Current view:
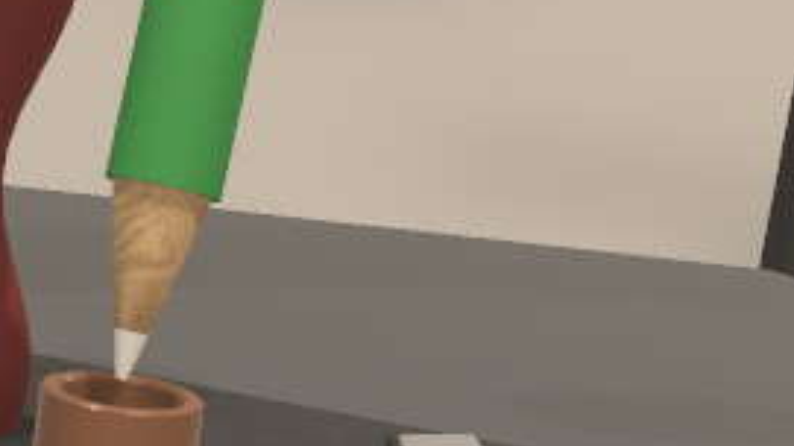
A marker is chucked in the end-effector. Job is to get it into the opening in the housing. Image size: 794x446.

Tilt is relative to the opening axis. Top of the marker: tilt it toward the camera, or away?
Toward
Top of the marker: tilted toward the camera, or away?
Away
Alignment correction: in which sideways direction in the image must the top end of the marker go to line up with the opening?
Left
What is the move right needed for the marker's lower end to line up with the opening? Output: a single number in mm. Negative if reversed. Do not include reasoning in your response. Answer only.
0
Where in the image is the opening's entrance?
[122, 391]
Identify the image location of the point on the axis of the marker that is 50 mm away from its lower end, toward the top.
[192, 50]
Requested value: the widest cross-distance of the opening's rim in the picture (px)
126 px
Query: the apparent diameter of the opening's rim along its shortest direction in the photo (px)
29 px
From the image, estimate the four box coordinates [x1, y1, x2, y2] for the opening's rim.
[60, 375, 184, 408]
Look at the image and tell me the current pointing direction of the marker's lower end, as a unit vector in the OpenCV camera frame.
[-0.21, 0.98, -0.04]
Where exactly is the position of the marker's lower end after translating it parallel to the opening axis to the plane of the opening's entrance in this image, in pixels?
[120, 385]
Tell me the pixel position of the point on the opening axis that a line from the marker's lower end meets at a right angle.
[123, 384]
